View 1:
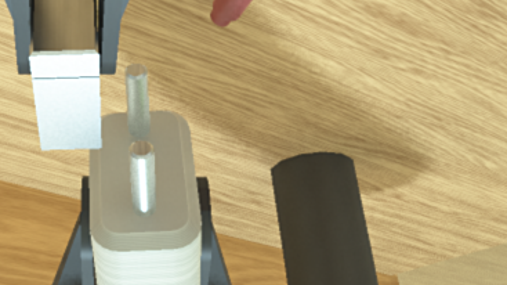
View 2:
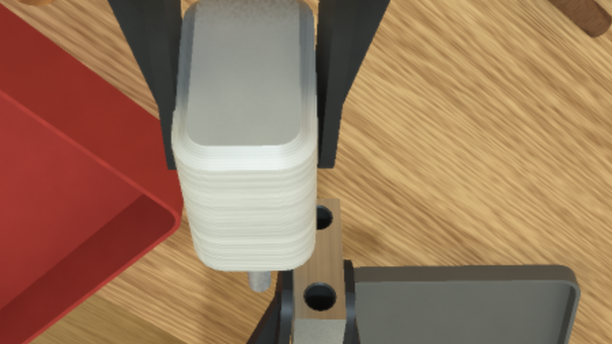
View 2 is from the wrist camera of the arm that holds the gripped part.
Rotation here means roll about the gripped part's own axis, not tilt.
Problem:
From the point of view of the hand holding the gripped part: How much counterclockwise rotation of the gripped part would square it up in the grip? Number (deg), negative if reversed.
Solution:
2
